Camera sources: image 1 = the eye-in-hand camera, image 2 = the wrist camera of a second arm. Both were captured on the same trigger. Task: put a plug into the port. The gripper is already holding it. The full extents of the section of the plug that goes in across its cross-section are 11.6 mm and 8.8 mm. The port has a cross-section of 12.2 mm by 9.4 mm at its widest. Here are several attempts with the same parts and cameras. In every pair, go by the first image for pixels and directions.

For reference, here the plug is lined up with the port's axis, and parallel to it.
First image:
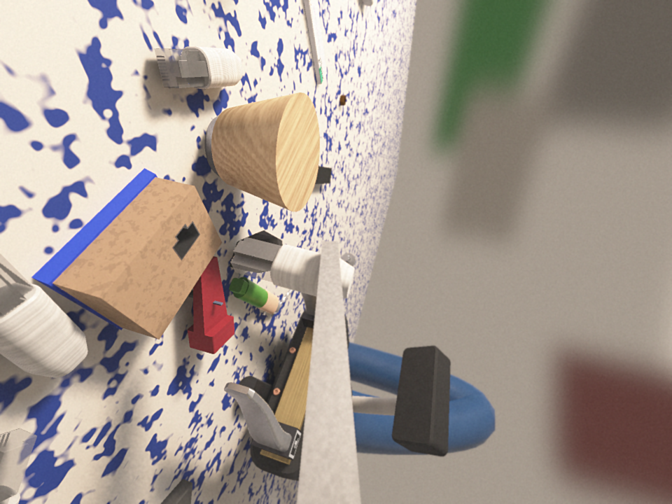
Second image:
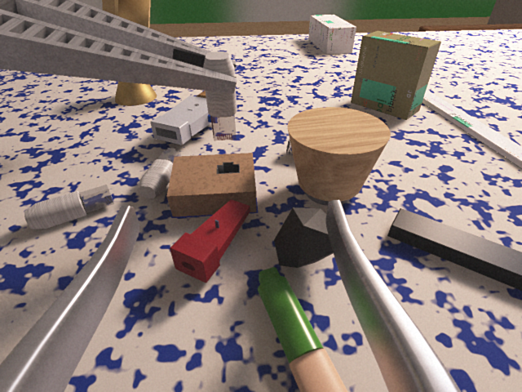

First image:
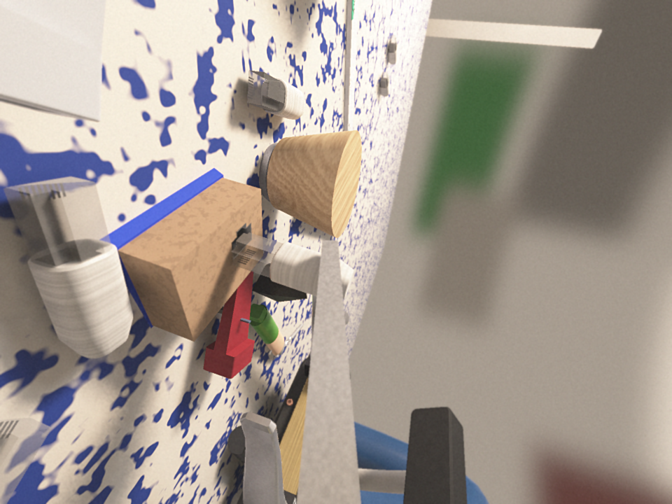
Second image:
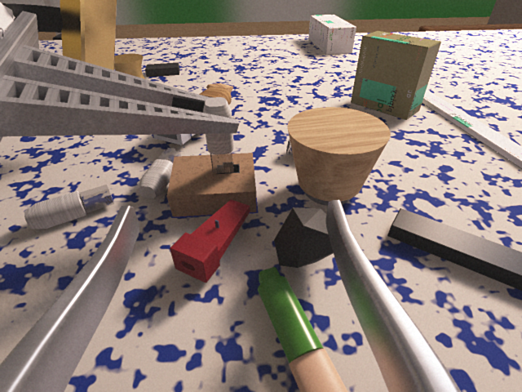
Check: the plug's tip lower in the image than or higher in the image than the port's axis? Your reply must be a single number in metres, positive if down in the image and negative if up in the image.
0.0028
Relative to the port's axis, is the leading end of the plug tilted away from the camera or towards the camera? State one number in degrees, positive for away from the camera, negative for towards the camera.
0.0
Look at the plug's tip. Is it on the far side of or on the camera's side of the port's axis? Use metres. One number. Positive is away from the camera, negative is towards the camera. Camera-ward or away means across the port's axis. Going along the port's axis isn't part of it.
-0.0010
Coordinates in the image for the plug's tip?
(240, 248)

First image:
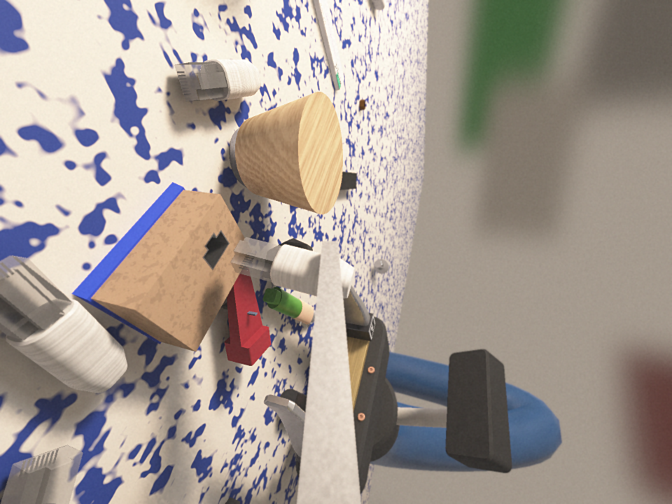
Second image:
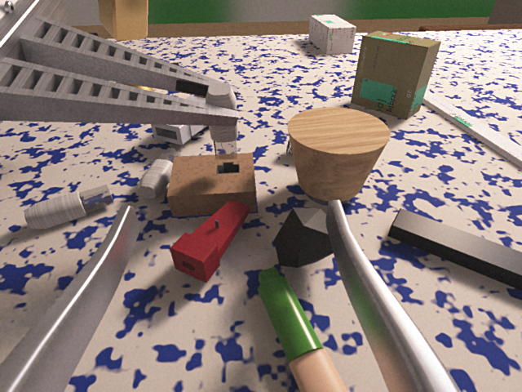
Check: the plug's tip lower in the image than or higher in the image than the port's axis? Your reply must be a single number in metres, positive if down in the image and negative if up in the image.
0.0001
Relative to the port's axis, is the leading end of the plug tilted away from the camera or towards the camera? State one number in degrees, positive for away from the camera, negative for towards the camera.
-6.7
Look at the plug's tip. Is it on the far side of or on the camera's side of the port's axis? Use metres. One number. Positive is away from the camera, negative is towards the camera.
0.0002
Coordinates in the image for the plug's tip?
(240, 254)
